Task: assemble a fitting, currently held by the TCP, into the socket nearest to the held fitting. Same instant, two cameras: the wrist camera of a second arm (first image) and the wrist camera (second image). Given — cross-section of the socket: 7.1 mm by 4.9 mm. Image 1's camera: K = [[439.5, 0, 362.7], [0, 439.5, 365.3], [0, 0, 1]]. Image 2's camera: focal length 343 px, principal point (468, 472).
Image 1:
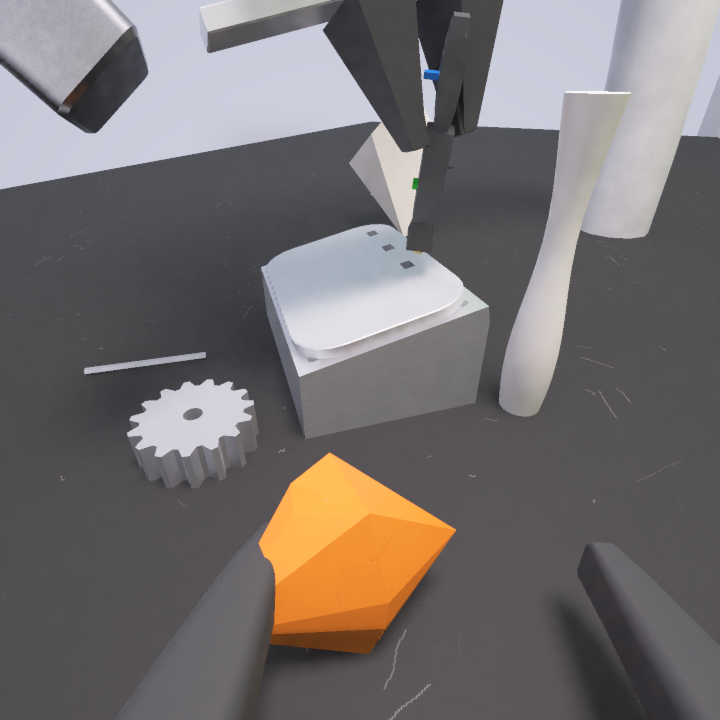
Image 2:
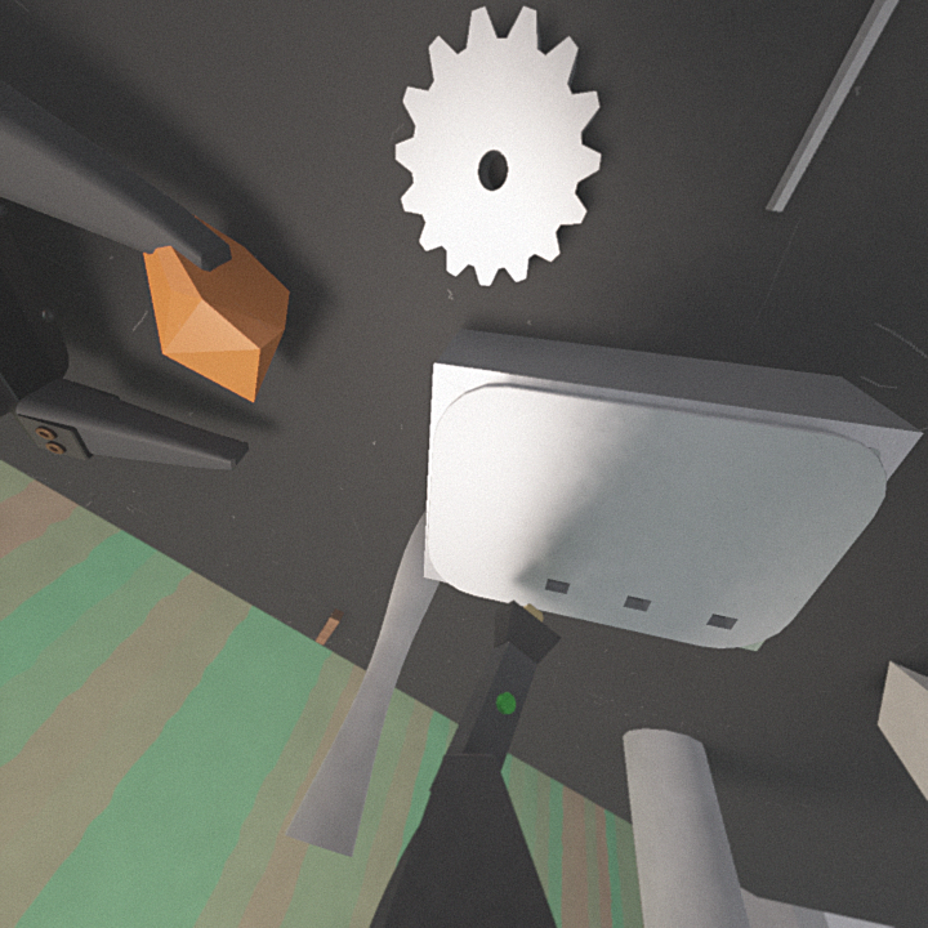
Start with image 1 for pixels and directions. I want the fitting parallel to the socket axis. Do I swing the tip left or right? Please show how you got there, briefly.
Tip at (417, 250)
50 mm back along its center line: (440, 127)
If it were straight, that would be at (399, 122)
The difference has a component of 39.8 px right
At about 2.87 px/mm, that's 39.8 / 2.87 = 13.9 mm
Its rear end leans asin(13.9 / 50) = 16° that way, so its tip points left
Final answer: Right
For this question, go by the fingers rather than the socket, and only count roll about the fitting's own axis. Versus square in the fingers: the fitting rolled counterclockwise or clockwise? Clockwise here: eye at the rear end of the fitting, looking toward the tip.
Clockwise
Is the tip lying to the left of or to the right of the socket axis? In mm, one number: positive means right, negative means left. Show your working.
Tip at (417, 250), socket at (407, 264)
Gap along the axis ≈ 8.0 mm
Pushed straight in, it lands at (420, 267)
Its miss has a component of 12.6 px right
Scale that way ≈ 2.25 px/mm
Offset = 12.6 / 2.25 = 5.6 mm
Final answer: 5.6
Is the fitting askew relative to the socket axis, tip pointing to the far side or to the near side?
Far side
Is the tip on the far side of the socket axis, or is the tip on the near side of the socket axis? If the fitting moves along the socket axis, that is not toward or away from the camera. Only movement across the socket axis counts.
Near side
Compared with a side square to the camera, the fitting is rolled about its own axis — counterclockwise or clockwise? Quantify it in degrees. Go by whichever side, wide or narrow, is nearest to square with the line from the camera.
Can't tell exactly from this view: somewhere between 0 degrees and 32 degrees counterclockwise. I'd look again from closer, or from another side.
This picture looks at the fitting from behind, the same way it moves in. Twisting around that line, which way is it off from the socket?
Clockwise.
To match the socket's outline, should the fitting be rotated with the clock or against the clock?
against
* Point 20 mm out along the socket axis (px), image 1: (400, 221)
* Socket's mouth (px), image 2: (557, 586)
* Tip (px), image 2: (533, 609)
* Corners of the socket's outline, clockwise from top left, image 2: (547, 578), (570, 583), (566, 594), (544, 589)
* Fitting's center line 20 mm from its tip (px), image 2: (508, 670)
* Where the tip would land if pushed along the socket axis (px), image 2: (533, 589)
